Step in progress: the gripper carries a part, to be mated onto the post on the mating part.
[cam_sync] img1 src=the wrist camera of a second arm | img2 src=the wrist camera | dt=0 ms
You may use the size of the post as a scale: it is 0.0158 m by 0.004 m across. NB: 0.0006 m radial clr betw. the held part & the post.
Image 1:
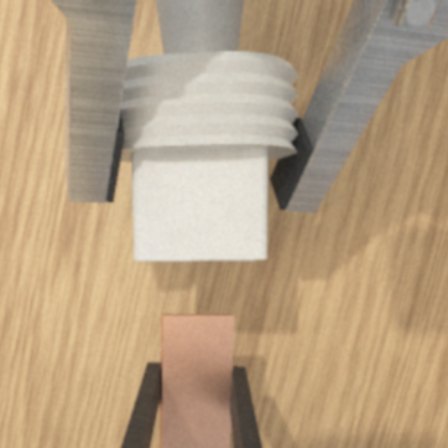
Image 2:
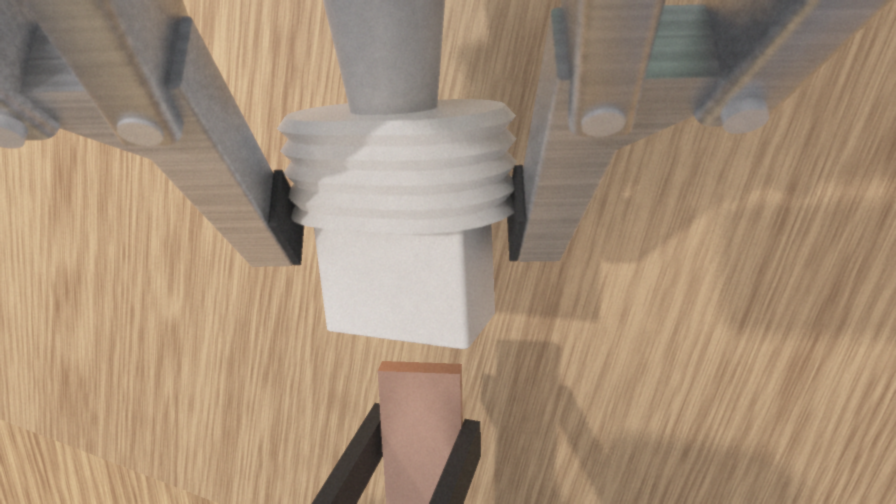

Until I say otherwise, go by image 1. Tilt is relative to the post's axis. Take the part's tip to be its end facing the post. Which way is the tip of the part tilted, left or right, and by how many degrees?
Right, 2.1 degrees

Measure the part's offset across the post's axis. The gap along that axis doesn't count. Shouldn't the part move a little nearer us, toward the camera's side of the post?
No

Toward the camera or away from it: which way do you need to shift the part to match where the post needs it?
Away

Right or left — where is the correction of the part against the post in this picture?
Left
